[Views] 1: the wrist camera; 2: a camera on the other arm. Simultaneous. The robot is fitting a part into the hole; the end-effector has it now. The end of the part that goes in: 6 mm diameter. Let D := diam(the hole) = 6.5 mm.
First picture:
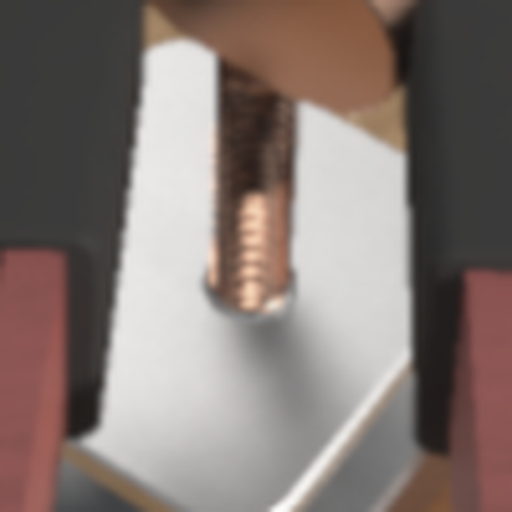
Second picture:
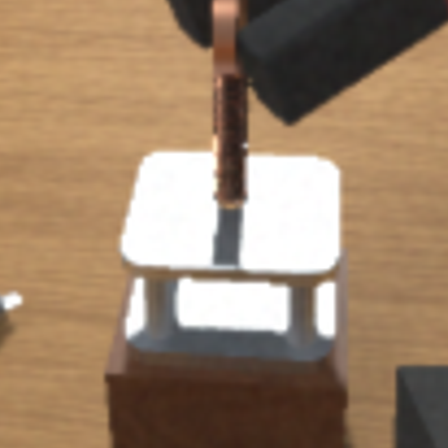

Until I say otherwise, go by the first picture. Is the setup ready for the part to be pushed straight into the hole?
Yes. It's lined up and straight, so slide it straight in.
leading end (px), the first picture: (250, 282)
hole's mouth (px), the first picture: (250, 283)
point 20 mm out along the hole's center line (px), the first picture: (256, 119)
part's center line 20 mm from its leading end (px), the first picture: (256, 118)
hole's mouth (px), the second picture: (230, 196)
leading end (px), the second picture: (230, 195)
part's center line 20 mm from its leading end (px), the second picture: (230, 94)
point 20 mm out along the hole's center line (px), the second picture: (230, 95)
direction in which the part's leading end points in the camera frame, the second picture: [0.03, 0.81, 0.58]
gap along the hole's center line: 0.1 mm
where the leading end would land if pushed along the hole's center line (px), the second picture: (230, 196)
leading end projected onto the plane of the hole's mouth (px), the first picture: (250, 283)
